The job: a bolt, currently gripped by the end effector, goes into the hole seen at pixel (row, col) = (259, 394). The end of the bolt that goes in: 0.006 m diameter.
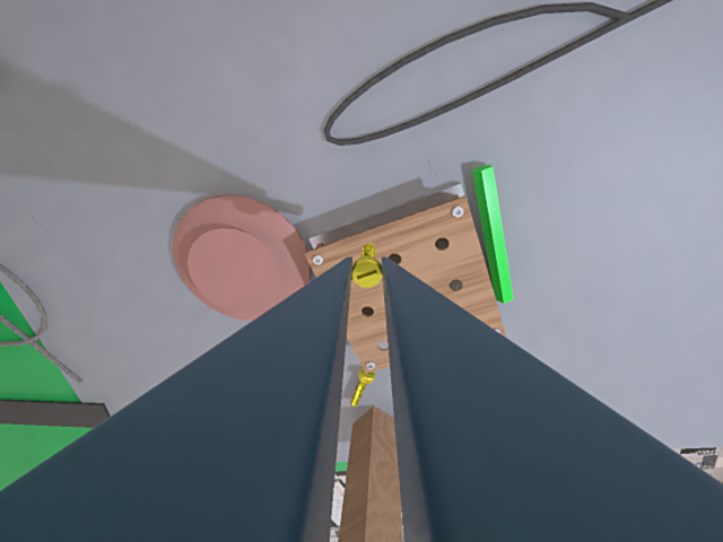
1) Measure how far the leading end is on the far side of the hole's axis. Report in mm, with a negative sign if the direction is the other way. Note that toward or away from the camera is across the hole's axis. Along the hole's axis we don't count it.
-13

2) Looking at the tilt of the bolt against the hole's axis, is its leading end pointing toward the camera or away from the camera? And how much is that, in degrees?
away, 6°

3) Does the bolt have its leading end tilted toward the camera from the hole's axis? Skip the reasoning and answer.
no

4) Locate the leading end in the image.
x=369, y=249

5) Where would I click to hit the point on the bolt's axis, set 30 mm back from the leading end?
x=366, y=273

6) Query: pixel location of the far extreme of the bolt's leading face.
x=368, y=255

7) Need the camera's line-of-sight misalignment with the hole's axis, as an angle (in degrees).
25°

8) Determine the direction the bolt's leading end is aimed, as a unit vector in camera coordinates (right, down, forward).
[0.03, -0.34, 0.94]

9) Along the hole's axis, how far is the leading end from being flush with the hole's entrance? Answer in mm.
18 mm

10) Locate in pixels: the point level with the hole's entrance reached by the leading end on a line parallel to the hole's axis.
x=371, y=234
